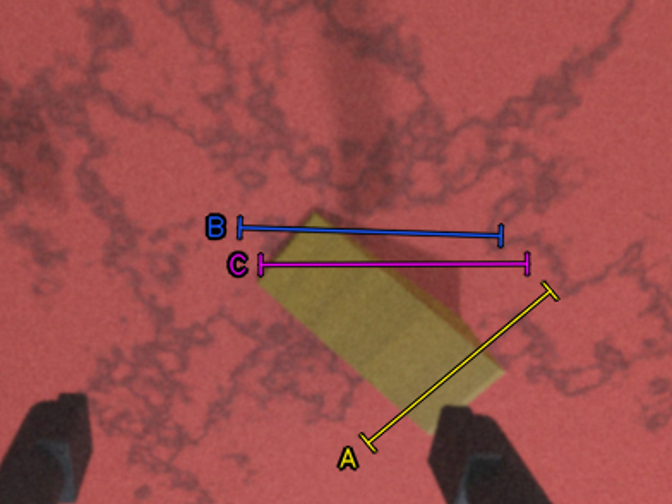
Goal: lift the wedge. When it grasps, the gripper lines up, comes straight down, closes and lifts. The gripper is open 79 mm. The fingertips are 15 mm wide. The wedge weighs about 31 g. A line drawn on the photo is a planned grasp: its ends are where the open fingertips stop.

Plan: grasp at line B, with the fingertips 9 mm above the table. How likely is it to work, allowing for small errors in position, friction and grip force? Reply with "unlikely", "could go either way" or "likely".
unlikely
